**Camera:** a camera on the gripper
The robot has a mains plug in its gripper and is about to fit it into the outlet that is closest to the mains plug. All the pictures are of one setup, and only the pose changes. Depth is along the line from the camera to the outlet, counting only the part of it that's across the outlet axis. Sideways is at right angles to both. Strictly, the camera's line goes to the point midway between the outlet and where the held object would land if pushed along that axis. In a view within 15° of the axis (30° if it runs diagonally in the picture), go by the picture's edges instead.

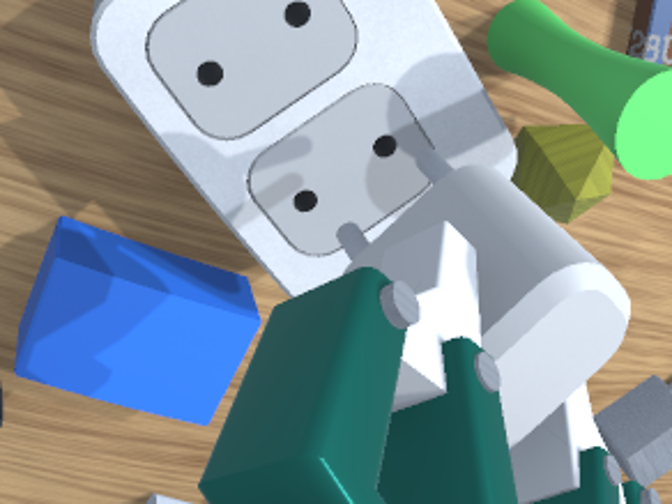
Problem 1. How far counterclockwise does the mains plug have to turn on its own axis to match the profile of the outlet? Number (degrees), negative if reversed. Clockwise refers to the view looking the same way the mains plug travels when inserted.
-9
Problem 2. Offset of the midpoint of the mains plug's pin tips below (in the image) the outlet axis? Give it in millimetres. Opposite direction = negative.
-3.9
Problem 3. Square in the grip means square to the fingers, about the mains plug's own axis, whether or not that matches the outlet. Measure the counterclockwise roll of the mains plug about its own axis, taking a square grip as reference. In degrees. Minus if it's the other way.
0
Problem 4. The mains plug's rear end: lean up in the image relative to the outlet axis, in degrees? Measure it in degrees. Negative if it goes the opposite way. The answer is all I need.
-2
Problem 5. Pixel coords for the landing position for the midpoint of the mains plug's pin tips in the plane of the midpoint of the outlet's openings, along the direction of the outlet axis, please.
(358,153)

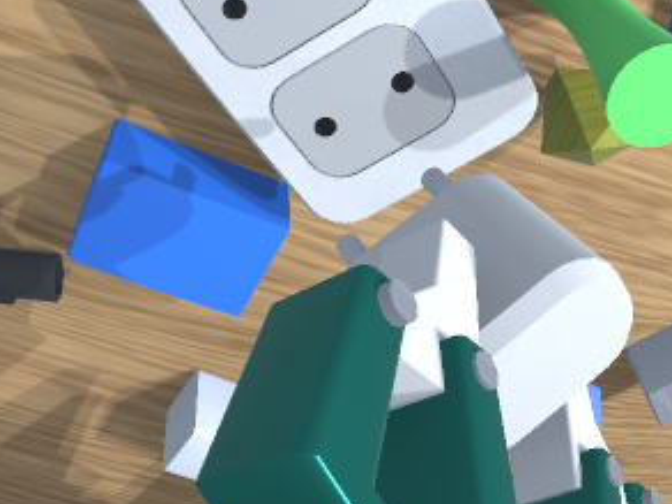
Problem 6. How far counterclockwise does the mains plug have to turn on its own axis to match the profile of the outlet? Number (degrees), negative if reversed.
1
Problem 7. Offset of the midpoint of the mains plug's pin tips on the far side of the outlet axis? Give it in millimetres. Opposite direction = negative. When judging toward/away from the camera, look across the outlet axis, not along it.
3.4
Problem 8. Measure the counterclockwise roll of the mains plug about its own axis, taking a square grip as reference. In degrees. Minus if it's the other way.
-8
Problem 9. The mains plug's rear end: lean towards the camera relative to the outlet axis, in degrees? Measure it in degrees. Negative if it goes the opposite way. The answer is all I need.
8
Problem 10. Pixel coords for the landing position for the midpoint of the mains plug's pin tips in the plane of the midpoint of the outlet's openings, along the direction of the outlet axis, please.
(371,117)

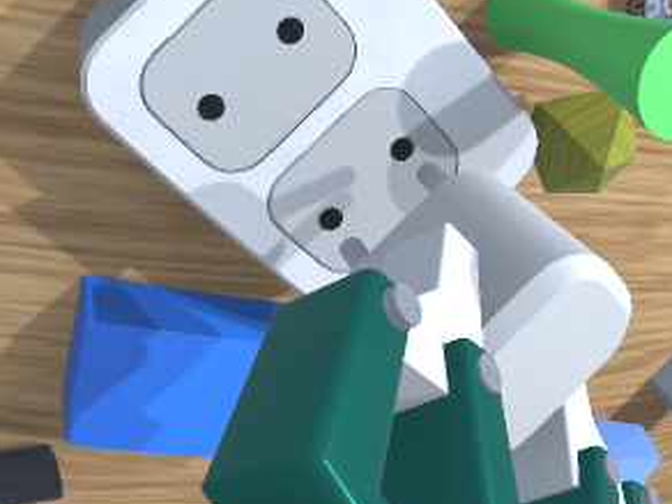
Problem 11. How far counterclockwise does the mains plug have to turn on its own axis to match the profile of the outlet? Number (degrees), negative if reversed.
0
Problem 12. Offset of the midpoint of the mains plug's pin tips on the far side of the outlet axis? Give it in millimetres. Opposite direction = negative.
0.0
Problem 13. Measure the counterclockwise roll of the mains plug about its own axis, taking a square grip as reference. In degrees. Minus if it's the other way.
0
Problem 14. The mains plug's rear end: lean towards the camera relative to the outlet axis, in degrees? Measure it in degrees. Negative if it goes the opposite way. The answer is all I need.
0
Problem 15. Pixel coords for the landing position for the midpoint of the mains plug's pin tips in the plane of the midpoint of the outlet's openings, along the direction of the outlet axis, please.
(366,184)

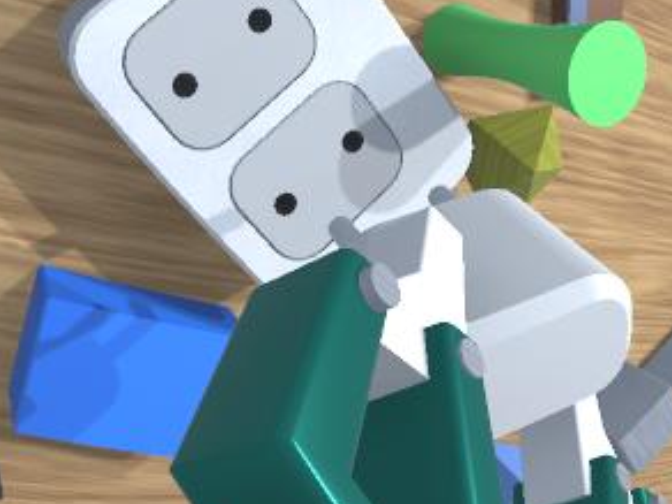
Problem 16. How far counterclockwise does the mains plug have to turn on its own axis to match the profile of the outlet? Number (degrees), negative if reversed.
25
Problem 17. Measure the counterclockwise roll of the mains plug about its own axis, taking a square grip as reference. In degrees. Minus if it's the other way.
-32
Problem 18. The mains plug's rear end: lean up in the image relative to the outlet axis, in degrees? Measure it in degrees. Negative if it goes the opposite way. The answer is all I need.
-7
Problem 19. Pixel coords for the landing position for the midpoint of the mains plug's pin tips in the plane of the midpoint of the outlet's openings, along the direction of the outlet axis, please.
(328,171)
